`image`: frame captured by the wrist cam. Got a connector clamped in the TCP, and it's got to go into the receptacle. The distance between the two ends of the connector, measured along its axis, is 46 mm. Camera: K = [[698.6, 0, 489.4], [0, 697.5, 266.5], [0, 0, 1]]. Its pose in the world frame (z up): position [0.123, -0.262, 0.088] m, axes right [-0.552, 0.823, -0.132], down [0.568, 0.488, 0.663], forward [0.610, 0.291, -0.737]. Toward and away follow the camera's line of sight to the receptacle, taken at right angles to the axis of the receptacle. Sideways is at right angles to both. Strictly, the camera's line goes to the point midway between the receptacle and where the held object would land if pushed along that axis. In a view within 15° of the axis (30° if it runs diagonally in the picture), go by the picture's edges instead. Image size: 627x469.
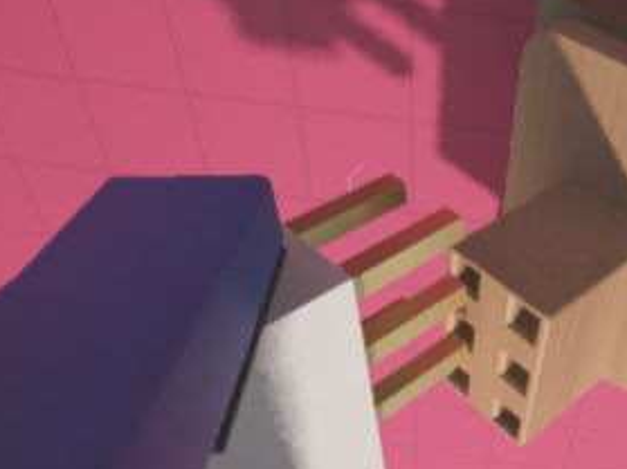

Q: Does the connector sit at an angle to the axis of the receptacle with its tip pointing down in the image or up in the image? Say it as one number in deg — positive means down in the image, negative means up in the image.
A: 0
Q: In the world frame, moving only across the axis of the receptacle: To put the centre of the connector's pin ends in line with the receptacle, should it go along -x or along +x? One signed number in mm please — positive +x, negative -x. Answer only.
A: +8
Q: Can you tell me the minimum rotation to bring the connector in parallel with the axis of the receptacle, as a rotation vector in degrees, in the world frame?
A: [0, -1, -1]
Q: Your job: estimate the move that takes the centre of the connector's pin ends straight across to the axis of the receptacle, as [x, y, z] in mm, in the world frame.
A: [7.9, 13.2, 5.9]
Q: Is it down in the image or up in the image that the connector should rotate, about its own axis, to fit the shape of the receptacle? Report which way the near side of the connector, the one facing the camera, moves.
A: Down
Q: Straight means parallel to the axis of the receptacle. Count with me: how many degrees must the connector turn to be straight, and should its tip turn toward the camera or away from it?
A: 2 degrees, away from the camera.
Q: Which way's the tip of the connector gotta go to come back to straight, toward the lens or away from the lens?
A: Away
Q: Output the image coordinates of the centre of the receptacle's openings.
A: (486, 351)
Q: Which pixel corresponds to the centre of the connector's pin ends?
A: (430, 270)
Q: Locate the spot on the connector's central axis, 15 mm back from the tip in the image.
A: (348, 318)
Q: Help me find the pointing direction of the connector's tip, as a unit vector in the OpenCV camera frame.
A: [0.71, -0.45, 0.54]
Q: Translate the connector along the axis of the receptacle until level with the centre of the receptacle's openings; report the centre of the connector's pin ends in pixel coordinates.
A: (449, 259)
